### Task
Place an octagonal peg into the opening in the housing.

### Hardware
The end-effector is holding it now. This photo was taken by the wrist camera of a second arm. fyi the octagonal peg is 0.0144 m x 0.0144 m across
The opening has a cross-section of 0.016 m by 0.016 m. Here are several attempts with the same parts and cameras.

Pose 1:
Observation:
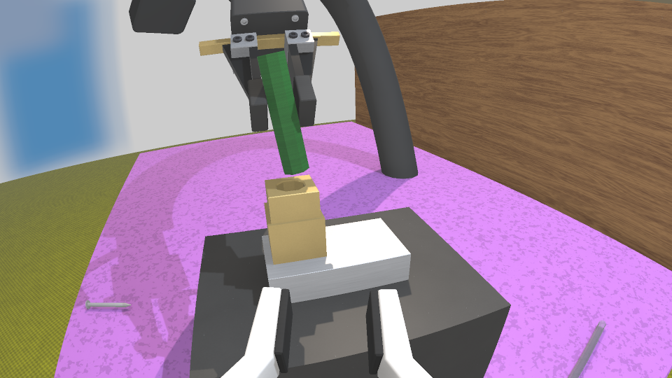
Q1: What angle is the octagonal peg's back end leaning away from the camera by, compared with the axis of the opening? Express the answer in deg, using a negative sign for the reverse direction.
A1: -1
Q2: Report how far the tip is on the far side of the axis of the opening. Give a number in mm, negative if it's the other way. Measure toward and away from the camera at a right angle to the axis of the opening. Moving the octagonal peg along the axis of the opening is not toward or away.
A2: 1.7
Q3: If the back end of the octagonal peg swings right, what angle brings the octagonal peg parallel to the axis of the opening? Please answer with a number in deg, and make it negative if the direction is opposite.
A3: 8
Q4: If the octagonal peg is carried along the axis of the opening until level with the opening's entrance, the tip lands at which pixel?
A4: (297, 183)

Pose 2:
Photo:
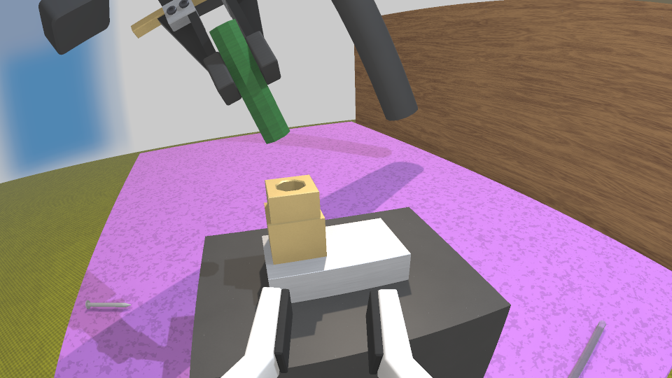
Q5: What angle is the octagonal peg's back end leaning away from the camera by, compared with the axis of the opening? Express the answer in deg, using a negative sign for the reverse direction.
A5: -2
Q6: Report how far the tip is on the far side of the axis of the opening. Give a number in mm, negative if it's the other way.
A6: -2.1
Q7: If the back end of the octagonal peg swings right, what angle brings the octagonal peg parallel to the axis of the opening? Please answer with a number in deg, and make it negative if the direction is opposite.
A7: 22
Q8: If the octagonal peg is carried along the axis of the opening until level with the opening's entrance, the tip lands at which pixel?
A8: (282, 187)
